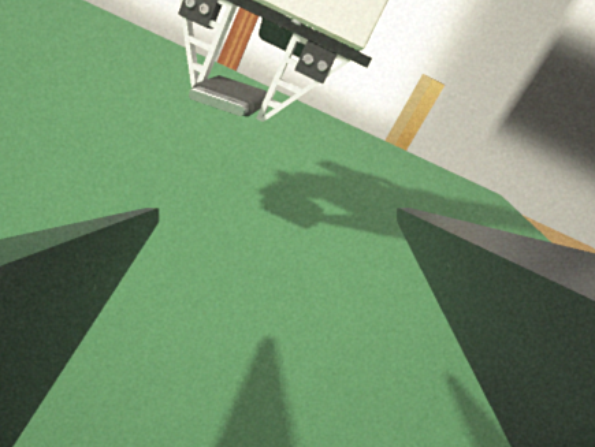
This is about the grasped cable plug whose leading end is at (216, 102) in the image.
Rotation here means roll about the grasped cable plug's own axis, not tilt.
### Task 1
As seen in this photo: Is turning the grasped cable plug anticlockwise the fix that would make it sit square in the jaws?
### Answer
No
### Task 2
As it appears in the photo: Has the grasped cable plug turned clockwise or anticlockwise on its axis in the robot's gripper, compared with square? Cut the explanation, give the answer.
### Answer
Anticlockwise
